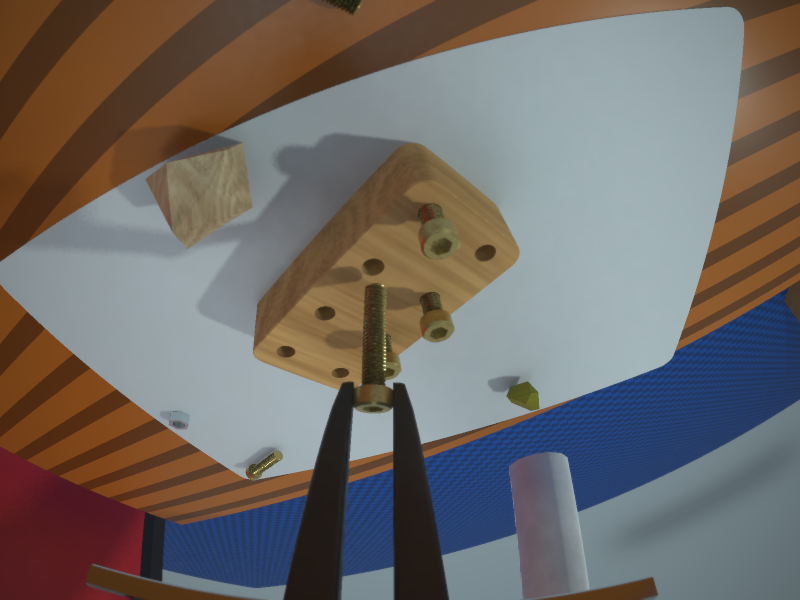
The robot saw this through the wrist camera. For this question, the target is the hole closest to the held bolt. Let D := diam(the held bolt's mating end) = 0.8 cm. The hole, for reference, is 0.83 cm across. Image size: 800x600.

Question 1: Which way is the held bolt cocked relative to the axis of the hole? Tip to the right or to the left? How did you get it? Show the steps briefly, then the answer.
Tip at (375,288)
30 mm back along its center line: (373,368)
If it were straight, that would be at (386,356)
The difference has a component of 14.3 px to the left
At about 3.17 px/mm, that's 14.3 / 3.17 = 4.5 mm
Its back end leans asin(4.5 / 30) = 9° that way, so its tip points to the right
=> Right
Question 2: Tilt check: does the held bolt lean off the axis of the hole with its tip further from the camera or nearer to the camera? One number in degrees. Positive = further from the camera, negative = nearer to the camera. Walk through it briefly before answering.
Tip at (375,288)
30 mm back along its center line: (373,368)
If it were straight, that would be at (386,356)
The difference has a component of 13.1 px further from the camera
At about 1.84 px/mm, that's 13.1 / 1.84 = 7.1 mm
Its back end leans asin(7.1 / 30) = 14° that way, so its tip points nearer to the camera
=> -14
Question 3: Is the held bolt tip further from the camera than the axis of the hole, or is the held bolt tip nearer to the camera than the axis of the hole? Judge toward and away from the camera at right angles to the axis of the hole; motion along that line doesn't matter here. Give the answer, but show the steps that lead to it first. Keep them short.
Tip at (375,288), hole at (373,267)
Gap along the axis ≈ 7.2 mm
Pushed straight in, it lands at (373,274)
Its miss has a component of 7.3 px further from the camera
Scale that way ≈ 2.03 px/mm
Offset = 7.3 / 2.03 = 3.6 mm
=> Further
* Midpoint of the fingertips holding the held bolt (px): (373,387)
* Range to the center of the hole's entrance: 16.1 cm
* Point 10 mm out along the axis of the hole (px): (375,286)
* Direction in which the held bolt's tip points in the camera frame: [0.00, -0.87, 0.49]
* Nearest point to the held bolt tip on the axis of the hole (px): (375,281)
